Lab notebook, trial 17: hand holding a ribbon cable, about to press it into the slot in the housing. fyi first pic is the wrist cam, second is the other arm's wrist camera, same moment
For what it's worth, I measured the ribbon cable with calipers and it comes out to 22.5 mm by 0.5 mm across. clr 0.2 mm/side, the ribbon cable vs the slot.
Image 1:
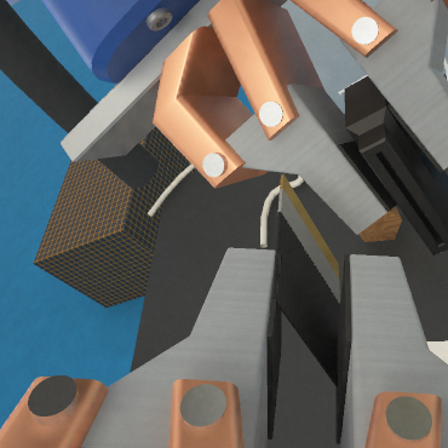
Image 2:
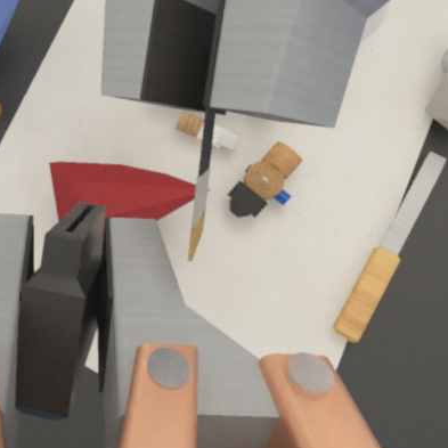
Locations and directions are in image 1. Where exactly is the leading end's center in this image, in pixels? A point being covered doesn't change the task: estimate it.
[311, 221]
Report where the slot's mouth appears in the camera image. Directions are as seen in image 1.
[411, 201]
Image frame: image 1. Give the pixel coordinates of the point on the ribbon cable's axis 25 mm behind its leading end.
[311, 337]
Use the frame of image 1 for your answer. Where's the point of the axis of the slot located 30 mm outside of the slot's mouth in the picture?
[438, 349]
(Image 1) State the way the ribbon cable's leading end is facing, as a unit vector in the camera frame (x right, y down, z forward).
[0.01, -0.51, 0.86]
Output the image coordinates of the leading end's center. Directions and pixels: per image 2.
[196, 243]
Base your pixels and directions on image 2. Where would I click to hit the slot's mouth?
[80, 216]
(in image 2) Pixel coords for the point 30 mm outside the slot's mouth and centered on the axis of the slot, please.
[109, 21]
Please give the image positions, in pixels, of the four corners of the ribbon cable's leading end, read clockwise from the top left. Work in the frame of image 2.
[199, 230], [203, 230], [192, 260], [187, 260]
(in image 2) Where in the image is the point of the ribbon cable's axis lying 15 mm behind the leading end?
[208, 134]
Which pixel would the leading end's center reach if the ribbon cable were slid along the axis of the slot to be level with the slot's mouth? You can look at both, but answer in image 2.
[196, 245]
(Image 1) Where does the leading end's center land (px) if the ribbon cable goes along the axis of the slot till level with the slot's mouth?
[311, 220]
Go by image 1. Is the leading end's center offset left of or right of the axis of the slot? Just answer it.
Left
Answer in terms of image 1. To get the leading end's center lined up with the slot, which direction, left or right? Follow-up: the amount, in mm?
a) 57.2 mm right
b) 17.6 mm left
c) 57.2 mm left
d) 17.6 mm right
d
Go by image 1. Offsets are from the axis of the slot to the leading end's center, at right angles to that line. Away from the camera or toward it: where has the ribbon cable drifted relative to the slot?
Away from it
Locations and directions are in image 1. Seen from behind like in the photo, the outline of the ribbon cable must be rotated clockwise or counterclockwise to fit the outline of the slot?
counterclockwise
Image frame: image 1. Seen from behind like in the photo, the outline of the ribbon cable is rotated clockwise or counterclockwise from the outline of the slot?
clockwise
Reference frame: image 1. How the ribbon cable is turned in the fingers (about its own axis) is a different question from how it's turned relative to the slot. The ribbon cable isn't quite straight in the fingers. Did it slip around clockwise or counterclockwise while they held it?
It slipped around counterclockwise, 27 degrees.
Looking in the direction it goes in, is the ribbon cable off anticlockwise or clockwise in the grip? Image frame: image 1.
anticlockwise
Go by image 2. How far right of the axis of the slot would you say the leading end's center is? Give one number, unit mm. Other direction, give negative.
16.9
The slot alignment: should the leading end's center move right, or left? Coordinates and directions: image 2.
Left
